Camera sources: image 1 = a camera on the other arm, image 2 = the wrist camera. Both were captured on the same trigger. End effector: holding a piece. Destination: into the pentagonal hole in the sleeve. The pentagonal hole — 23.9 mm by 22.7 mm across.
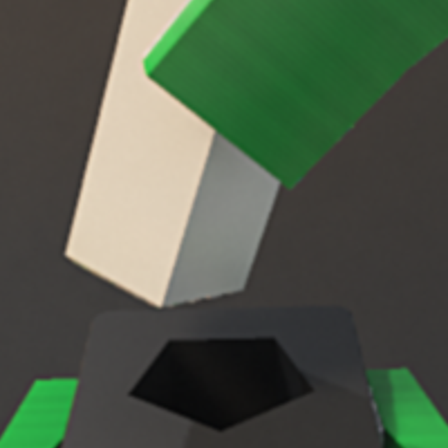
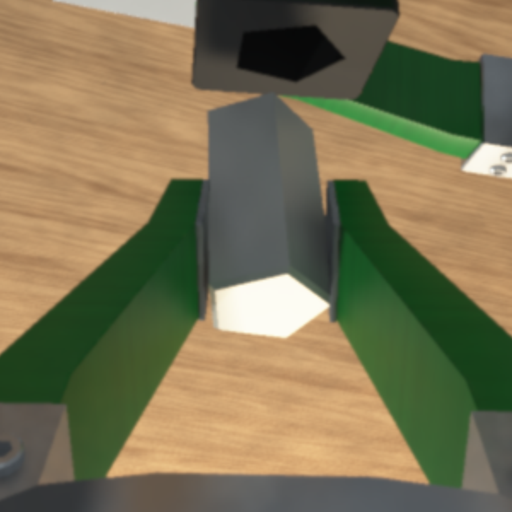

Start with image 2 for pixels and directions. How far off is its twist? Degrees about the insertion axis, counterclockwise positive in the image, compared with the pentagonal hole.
+8

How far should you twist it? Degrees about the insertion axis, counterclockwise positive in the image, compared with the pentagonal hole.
-8

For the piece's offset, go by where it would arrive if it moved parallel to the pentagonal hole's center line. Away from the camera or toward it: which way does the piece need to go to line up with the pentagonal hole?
toward

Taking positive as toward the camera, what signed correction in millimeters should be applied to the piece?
+8 mm

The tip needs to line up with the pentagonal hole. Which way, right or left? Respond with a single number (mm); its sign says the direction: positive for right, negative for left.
7

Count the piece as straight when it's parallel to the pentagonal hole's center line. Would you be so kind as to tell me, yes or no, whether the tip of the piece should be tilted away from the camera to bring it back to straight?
No
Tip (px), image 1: (152, 265)
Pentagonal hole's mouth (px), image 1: (221, 377)
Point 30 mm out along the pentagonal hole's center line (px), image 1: (213, 157)
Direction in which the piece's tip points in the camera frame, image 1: [-0.28, 0.84, 0.47]
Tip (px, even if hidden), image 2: (255, 128)
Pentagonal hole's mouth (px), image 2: (287, 54)
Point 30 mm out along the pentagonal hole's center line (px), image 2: (288, 187)
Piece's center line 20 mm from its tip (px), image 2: (260, 203)
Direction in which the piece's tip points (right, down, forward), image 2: [-0.04, -0.71, 0.70]
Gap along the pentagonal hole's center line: 14 mm
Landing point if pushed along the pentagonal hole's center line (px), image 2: (256, 72)
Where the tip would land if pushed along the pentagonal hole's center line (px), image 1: (158, 356)

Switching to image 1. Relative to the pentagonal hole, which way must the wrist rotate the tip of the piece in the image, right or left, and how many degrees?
Right, 18 degrees

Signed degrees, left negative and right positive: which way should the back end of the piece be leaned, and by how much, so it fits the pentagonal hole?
-18°
